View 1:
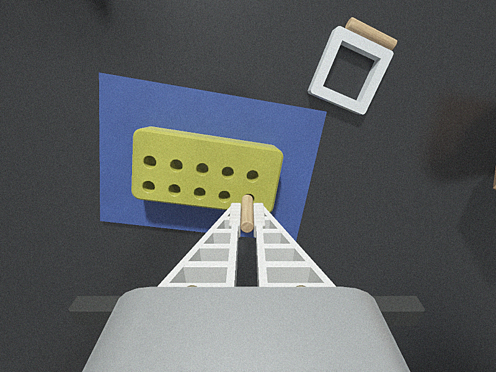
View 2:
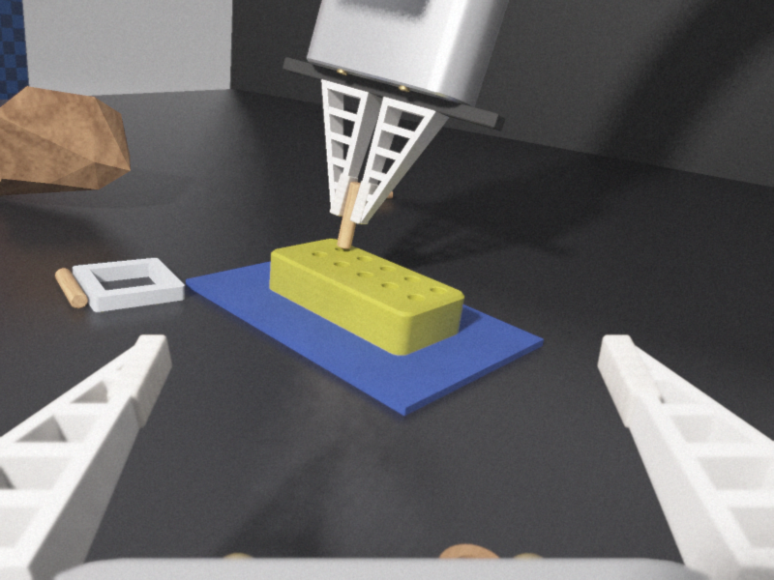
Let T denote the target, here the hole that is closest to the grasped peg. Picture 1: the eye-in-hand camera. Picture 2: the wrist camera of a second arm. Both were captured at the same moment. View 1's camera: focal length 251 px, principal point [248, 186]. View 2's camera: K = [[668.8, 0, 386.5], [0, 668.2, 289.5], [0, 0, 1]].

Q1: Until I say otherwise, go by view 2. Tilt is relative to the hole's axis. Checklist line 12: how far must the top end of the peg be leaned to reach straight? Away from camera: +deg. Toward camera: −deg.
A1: -3°
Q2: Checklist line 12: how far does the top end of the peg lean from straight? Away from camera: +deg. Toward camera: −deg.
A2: 3°
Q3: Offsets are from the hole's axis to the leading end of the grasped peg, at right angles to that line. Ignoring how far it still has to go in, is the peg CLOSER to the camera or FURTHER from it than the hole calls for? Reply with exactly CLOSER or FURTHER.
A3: CLOSER
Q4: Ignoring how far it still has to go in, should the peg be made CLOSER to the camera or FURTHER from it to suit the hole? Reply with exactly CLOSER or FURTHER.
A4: FURTHER
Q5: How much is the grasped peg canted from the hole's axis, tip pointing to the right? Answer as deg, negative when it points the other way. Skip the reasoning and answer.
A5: -7
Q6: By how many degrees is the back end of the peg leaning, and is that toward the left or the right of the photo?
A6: 7°, toward the right.
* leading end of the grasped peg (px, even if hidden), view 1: [247, 199]
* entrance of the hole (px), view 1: [248, 199]
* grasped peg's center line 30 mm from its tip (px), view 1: [247, 225]
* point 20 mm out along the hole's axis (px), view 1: [251, 212]
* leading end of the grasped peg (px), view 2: [343, 246]
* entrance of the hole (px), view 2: [342, 249]
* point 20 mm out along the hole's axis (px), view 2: [346, 209]
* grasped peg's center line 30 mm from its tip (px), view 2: [356, 187]
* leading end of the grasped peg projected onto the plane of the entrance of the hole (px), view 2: [343, 250]
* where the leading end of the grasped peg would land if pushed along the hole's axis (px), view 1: [247, 198]
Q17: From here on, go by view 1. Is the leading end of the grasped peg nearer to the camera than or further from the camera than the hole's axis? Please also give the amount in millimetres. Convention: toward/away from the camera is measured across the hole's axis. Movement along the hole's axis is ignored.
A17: nearer, 1.0 mm
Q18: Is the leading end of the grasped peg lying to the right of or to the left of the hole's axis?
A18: left
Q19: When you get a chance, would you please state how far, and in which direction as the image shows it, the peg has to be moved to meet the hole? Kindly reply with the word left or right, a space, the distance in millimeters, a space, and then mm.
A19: right 0.8 mm
